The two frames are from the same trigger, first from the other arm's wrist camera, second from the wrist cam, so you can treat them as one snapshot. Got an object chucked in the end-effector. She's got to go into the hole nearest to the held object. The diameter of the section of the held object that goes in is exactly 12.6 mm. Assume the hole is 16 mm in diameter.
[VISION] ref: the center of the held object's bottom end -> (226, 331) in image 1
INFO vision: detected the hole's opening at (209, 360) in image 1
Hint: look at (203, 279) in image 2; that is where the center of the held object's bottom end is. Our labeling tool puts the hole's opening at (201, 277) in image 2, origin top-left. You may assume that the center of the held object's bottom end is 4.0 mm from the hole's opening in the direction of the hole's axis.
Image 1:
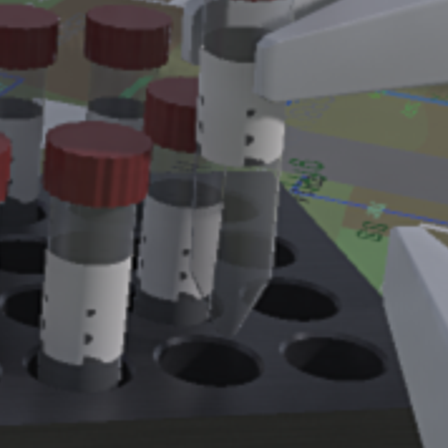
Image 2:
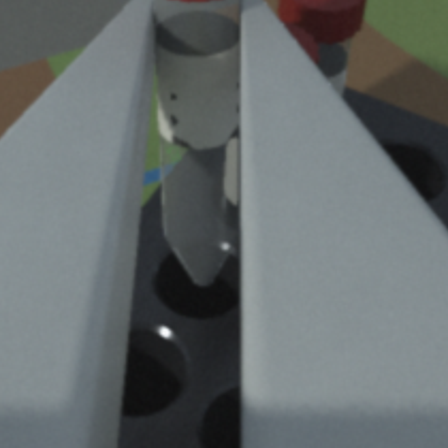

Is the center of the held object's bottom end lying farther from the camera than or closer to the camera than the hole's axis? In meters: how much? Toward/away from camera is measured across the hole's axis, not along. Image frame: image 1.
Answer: 0.0028 m farther
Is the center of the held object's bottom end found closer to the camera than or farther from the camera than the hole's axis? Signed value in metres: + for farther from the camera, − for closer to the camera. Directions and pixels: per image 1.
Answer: 0.0028
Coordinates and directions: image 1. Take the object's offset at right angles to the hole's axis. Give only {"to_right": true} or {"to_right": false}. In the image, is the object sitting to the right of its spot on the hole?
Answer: {"to_right": true}
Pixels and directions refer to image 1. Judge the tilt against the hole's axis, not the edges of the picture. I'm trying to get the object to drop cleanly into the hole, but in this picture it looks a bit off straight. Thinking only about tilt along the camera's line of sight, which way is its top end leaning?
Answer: Toward the camera
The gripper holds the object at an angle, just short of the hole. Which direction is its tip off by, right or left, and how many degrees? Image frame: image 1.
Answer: Right, 3 degrees
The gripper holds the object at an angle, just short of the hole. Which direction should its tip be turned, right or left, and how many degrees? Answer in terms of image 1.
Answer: Left, 3 degrees
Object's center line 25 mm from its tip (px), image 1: (235, 192)
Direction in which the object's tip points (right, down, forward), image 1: [0.01, 0.84, 0.54]
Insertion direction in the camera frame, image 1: [-0.07, 0.91, 0.42]
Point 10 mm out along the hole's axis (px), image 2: (203, 240)
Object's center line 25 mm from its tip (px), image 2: (200, 163)
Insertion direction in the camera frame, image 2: [-0.06, 0.77, 0.64]
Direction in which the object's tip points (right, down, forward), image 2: [0.00, 0.85, 0.53]
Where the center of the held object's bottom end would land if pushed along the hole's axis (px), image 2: (202, 294)
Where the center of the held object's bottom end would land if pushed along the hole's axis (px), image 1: (223, 354)
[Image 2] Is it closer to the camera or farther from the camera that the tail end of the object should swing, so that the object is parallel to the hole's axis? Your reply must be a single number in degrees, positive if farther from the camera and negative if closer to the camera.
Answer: -8
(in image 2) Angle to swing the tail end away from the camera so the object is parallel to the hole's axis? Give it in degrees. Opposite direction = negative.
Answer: -8
